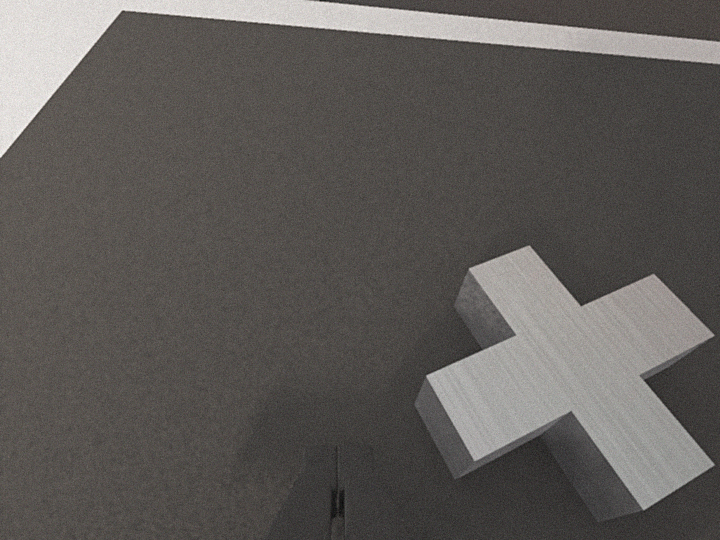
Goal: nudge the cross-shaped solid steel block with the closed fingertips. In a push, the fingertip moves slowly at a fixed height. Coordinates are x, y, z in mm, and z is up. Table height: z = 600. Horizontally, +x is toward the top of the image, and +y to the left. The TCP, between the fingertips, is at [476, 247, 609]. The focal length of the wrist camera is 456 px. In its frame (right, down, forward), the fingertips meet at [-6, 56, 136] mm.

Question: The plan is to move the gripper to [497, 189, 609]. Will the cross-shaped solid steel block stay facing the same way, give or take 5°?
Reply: Yes
